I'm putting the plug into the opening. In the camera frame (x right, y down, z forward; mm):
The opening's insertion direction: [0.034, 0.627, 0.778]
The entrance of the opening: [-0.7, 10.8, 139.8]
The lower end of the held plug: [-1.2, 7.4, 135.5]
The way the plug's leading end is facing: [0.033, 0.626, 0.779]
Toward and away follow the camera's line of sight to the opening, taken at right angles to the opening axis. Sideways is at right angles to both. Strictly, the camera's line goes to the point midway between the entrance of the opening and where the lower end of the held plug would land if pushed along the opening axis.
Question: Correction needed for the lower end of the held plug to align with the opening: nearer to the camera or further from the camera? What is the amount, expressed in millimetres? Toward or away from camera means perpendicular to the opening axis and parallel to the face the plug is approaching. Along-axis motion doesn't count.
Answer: 0.0 mm

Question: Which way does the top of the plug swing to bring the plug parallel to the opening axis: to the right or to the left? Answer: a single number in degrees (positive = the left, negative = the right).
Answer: 0

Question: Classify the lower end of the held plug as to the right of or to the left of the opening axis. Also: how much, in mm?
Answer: left, 0.3 mm
